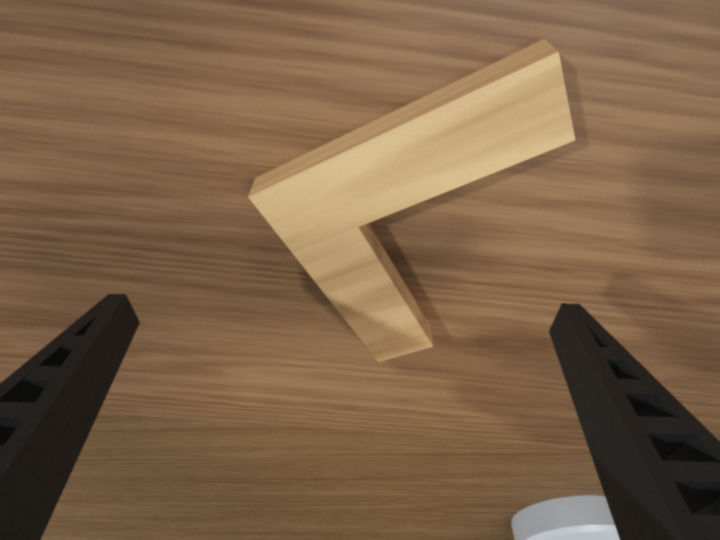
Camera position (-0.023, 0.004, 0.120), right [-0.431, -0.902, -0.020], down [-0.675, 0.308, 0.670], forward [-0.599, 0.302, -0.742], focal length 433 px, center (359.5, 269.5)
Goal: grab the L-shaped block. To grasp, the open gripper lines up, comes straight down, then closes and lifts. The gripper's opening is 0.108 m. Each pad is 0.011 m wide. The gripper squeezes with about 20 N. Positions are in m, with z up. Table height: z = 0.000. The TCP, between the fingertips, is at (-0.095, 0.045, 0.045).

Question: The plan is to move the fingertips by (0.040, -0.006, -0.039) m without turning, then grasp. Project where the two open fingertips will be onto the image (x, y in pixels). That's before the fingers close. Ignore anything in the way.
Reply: (97, 99) and (505, 106)

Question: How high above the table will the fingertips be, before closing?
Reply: 0.006 m

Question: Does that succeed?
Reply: No

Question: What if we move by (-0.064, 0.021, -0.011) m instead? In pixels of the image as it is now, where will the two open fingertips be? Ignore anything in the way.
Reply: (229, 407) and (514, 414)
